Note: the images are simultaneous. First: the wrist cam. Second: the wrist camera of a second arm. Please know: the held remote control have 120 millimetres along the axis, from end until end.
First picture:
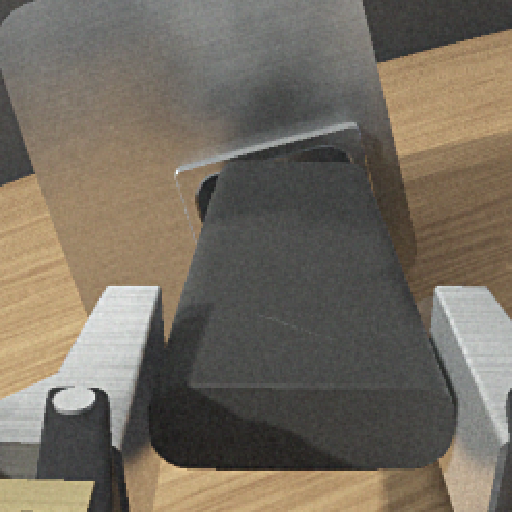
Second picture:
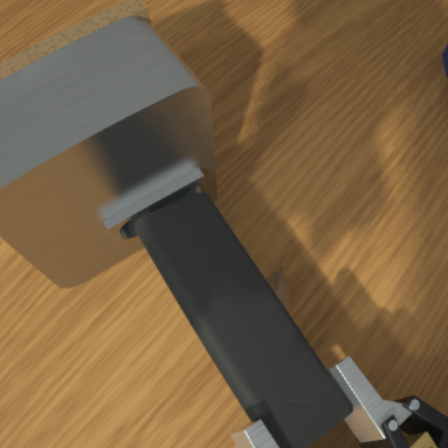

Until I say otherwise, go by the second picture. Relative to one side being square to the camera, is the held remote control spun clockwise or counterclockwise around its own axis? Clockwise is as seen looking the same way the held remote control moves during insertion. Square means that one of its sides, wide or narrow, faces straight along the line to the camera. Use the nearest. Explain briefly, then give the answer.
Across its tip, its midline runs from (134, 225) to (205, 197)
Square to the camera, that would run from (136, 232) to (205, 189)
So it's rolled about 23° clockwise
=> clockwise

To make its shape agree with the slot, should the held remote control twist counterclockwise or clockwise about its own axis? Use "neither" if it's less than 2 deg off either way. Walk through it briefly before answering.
Across its tip, its midline runs from (134, 225) to (205, 197)
Matched to the slot, that would run from (135, 230) to (206, 191)
So it's rolled about 16° clockwise
=> counterclockwise

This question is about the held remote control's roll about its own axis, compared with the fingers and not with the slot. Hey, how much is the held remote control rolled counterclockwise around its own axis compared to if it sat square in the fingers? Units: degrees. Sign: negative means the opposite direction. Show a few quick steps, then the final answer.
Across its tip, its midline runs from (134, 225) to (205, 197)
Square in the fingers, that would run from (134, 225) to (205, 197)
So it's rolled about 0°
=> 0
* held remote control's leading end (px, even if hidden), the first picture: (292, 184)
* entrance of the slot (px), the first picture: (276, 190)
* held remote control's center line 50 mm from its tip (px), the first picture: (294, 246)
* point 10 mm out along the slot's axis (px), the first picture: (276, 200)
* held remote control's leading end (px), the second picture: (171, 210)
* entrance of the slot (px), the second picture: (160, 212)
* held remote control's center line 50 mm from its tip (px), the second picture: (227, 299)
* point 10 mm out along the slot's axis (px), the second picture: (170, 229)
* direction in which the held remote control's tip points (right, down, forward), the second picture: [-0.52, -0.78, 0.33]
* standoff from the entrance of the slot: 2.3 mm
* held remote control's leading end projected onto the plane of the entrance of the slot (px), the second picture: (168, 207)
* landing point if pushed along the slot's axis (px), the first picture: (292, 182)

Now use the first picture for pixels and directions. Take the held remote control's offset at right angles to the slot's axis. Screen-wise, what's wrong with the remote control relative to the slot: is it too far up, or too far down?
It's too far up on the screen.
